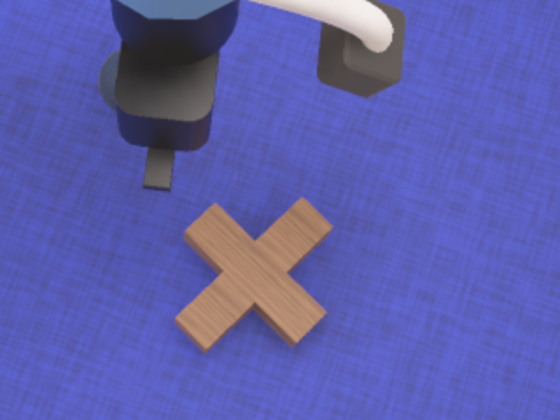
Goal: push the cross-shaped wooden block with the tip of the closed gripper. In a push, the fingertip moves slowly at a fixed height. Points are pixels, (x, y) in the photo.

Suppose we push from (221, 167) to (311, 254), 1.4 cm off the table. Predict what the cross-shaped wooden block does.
It slides, and turns clockwise by about 30° (seen from above).
